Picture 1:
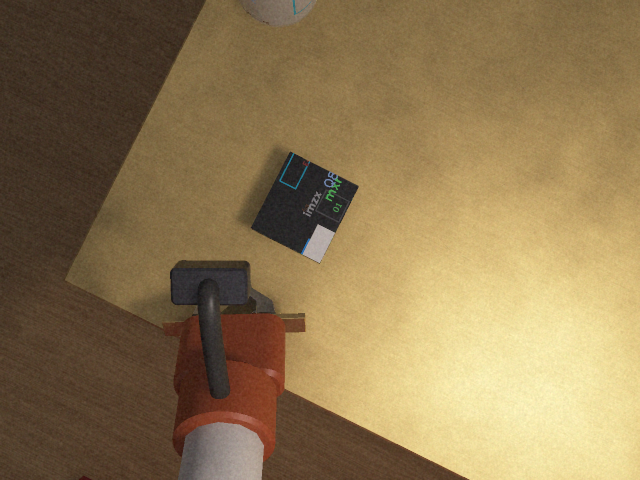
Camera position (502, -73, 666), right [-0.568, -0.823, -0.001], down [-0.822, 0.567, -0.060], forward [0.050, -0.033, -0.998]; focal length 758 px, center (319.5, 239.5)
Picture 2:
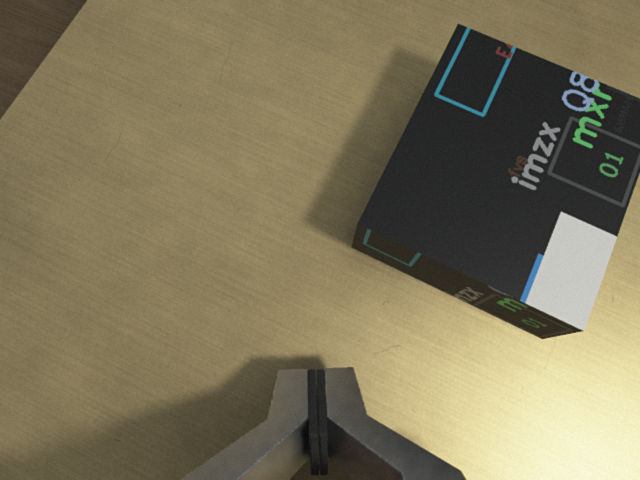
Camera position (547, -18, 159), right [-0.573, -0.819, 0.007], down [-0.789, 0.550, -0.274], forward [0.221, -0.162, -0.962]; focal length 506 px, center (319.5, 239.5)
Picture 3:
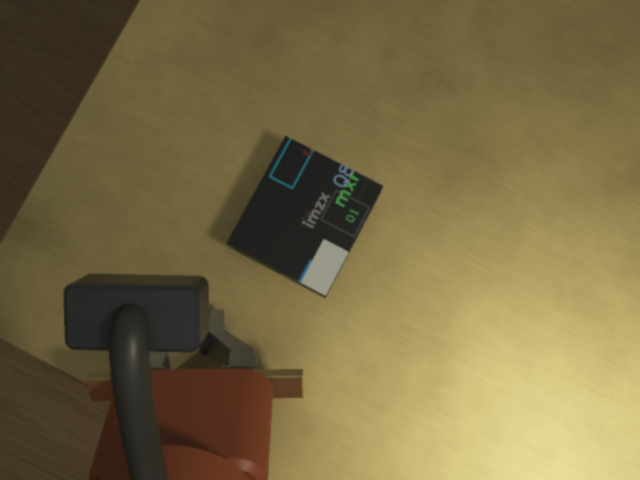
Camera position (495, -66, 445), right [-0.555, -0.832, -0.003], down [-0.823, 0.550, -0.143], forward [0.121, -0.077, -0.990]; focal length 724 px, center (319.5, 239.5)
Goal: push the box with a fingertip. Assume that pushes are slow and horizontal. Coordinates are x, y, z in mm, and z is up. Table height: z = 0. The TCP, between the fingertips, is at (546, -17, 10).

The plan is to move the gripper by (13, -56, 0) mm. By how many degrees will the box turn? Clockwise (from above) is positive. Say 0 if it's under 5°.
0
